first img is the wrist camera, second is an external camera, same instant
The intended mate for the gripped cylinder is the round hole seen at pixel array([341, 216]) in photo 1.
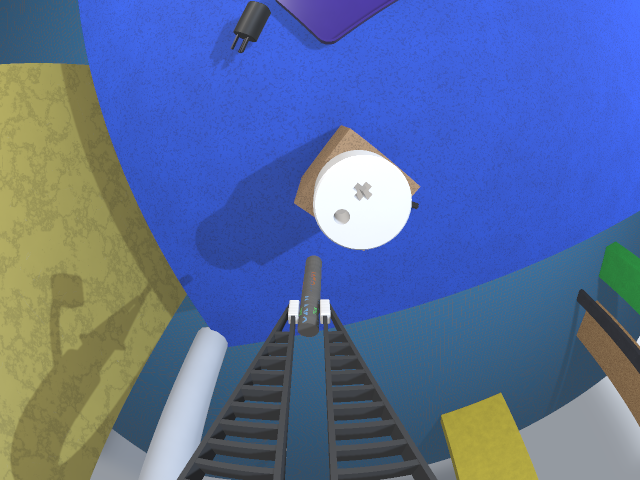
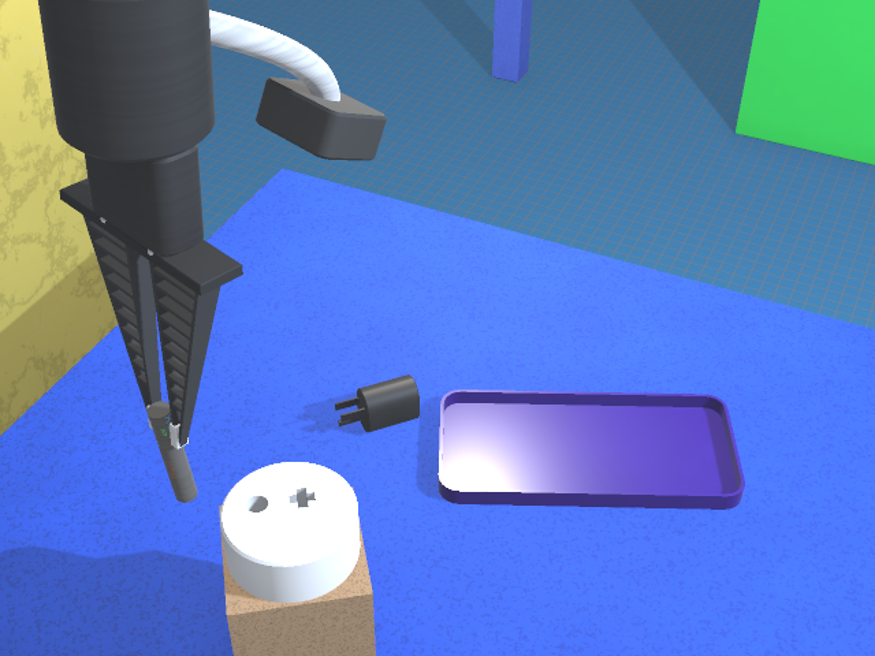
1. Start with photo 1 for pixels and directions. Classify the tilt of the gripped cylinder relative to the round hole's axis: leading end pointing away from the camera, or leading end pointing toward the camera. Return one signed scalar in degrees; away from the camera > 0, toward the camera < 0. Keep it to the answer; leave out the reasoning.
-4.6
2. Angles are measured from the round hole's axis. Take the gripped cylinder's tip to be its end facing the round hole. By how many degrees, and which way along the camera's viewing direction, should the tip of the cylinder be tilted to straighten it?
4.6° away from the camera
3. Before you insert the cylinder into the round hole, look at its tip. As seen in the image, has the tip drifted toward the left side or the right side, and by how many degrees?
The right side, 1.9 degrees
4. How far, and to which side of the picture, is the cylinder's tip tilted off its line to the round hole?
1.9° to the right
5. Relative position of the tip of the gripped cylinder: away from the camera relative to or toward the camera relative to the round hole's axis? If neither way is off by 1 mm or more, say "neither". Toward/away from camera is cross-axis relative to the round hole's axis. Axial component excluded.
away
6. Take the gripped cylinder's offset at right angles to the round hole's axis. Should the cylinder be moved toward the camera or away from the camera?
toward the camera
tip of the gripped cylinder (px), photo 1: [313, 262]
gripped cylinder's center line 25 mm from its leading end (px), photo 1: [312, 283]
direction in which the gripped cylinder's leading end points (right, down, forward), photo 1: [0.03, -0.51, 0.86]
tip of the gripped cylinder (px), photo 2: [186, 494]
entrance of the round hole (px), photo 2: [257, 504]
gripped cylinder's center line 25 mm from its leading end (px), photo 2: [176, 463]
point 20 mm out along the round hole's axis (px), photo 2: [253, 479]
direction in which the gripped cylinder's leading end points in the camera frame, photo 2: [0.07, 0.74, 0.67]
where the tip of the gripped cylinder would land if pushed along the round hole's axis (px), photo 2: [190, 514]
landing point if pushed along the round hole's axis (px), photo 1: [314, 251]
